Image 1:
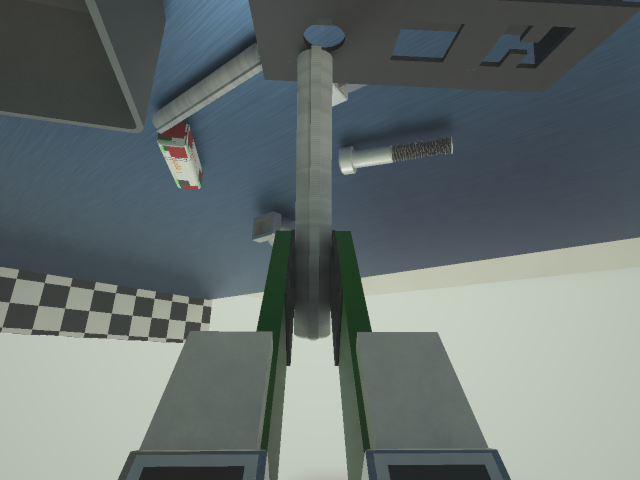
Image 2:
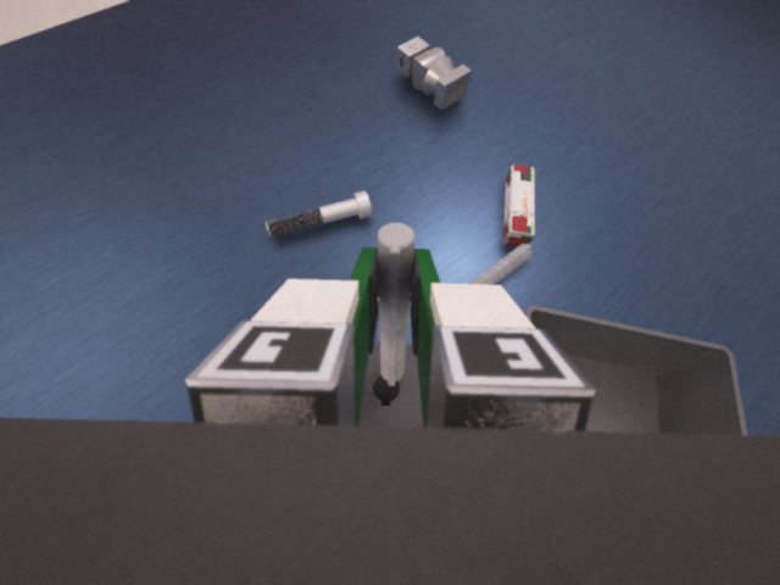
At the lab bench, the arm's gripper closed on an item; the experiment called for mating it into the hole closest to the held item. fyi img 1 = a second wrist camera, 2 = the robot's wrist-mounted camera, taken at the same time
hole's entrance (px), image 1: (324, 38)
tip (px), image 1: (315, 57)
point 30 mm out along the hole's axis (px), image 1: (321, 130)
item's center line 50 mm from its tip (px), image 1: (313, 208)
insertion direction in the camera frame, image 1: [0.03, -0.99, 0.15]
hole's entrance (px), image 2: (386, 388)
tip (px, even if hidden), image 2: (392, 371)
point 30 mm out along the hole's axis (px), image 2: (388, 363)
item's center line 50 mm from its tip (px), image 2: (394, 311)
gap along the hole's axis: 0.06 cm
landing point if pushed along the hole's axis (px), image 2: (392, 372)
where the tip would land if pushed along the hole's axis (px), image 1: (315, 55)
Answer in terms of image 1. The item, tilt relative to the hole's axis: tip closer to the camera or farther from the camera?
closer
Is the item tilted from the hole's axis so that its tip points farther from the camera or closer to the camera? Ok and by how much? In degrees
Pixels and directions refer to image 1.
closer, 5°
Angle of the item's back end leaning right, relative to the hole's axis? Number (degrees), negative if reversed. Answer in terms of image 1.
1
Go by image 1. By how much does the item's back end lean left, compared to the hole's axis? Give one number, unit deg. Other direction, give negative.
-1
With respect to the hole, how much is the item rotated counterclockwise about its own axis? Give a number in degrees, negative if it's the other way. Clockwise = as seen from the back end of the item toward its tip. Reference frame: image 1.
-2
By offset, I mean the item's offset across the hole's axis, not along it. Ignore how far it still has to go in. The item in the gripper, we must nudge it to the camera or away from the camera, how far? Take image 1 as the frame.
To the camera, 8.3 mm.
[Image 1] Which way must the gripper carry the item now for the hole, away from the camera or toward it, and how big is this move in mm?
Toward the camera, 8.3 mm.
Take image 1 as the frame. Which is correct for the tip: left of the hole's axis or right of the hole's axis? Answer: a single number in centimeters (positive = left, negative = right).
0.27
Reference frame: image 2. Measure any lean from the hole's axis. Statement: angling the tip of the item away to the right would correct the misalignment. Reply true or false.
false
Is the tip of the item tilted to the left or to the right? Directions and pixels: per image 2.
The tip is tilted to the right.
